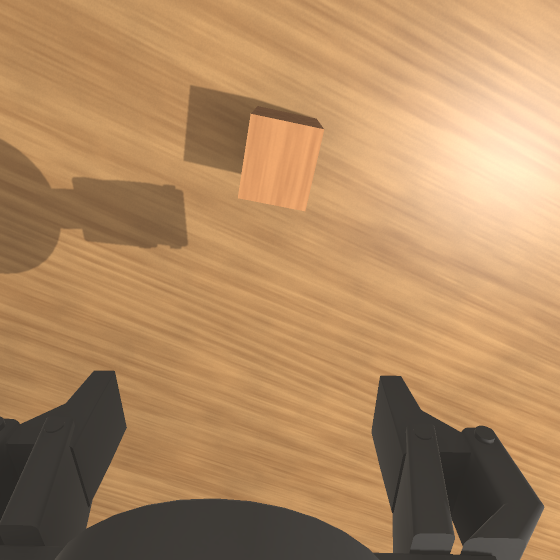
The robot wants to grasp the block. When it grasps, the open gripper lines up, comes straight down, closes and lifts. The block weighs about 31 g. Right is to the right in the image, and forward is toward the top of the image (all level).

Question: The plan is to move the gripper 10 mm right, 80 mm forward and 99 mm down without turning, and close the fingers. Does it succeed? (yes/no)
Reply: yes

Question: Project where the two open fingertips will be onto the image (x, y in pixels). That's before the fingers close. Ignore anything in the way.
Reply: [191, 104] and [372, 107]

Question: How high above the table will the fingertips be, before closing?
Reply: 29 mm

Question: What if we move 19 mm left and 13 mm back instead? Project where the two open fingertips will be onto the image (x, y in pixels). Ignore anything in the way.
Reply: [70, 430] and [312, 435]

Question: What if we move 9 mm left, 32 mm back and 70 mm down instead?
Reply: [165, 348] and [324, 351]
